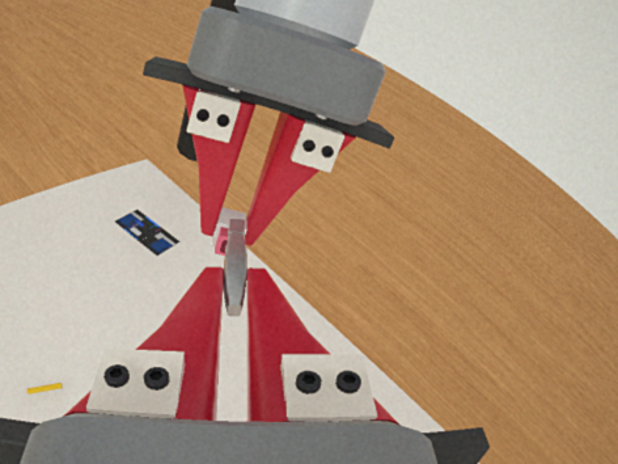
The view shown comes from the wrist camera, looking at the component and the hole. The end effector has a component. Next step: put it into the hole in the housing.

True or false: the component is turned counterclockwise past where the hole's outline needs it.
True

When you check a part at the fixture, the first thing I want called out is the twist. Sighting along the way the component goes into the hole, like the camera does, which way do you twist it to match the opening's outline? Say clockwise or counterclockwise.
clockwise

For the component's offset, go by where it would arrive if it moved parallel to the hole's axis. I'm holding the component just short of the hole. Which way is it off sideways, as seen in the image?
Right.

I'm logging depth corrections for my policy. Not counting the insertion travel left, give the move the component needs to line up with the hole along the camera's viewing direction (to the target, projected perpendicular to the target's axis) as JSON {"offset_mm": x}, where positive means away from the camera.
{"offset_mm": 22.3}

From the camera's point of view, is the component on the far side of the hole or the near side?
The near side

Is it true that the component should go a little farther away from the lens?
Yes
